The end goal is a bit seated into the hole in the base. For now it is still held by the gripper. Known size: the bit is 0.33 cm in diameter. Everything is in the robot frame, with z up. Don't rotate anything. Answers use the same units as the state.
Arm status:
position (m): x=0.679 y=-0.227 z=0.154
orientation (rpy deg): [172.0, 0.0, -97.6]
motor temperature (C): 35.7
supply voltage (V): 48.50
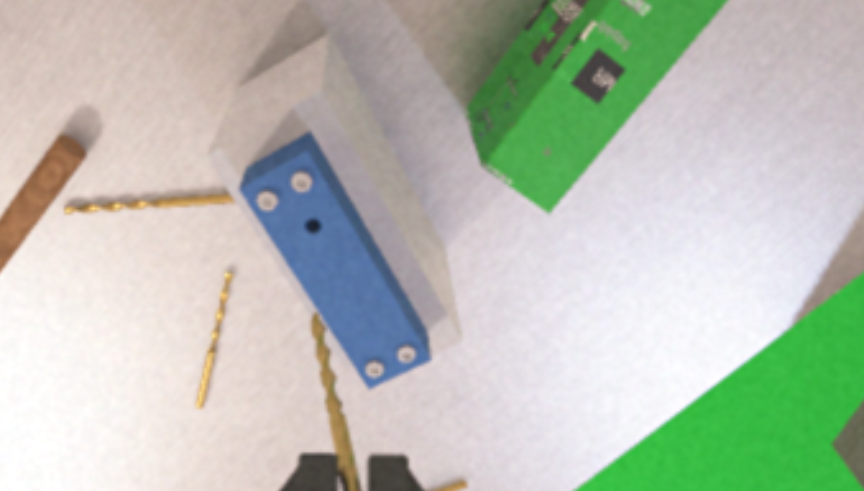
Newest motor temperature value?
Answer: 35.7 C
